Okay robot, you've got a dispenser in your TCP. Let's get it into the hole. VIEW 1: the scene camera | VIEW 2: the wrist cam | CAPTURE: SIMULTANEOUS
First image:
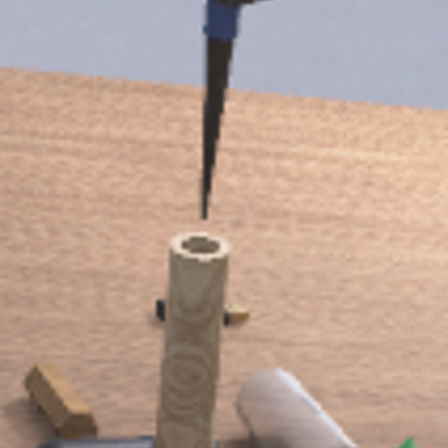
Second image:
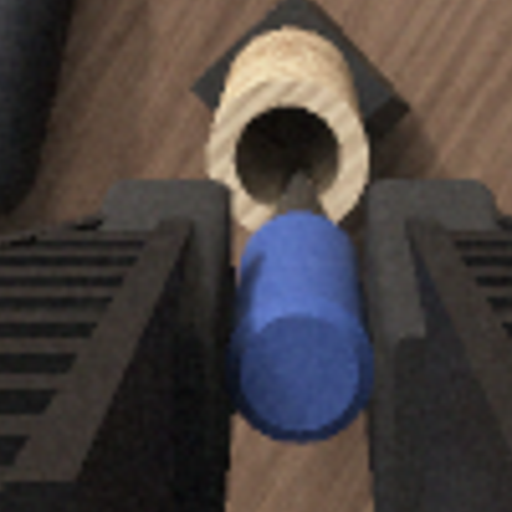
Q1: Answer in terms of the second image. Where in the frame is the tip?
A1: [300, 179]
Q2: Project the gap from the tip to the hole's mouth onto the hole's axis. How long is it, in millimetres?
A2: 8.5 mm
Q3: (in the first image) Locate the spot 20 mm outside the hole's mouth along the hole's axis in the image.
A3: [206, 177]
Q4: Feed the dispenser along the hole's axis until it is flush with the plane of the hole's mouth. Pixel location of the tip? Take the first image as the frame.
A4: [200, 248]
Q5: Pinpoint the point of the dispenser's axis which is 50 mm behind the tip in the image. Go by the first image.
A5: [220, 42]
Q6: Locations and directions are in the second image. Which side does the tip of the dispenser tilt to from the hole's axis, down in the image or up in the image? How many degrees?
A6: down, 0.7°
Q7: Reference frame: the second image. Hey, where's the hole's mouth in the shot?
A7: [287, 158]
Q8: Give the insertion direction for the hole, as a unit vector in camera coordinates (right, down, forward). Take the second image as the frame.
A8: [0.00, -0.04, 1.00]
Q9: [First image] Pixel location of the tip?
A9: [203, 219]
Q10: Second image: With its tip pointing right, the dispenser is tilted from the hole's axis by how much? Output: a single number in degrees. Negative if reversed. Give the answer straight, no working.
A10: 0.0
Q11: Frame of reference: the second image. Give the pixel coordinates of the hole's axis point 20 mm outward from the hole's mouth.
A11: [286, 187]
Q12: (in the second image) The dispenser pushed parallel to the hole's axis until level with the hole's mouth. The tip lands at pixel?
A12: [300, 167]
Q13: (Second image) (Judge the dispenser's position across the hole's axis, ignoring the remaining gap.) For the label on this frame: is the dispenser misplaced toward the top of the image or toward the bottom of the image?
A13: Bottom
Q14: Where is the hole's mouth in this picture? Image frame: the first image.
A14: [200, 245]
